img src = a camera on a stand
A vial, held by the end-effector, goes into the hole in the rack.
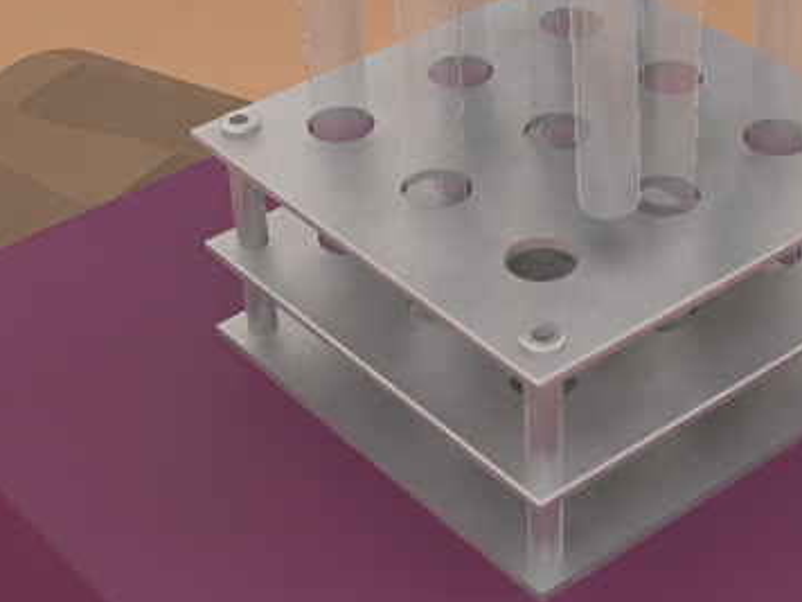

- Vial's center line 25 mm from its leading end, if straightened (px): (611, 49)
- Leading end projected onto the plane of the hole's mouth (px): (609, 228)
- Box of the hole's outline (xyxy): [504, 237, 578, 281]
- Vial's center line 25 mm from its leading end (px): (603, 40)
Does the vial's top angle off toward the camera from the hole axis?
No
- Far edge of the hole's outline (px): (541, 237)
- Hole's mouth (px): (541, 259)
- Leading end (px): (609, 205)
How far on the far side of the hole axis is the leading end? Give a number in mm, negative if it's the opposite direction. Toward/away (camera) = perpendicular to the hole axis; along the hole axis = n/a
7.2
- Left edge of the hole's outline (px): (504, 259)
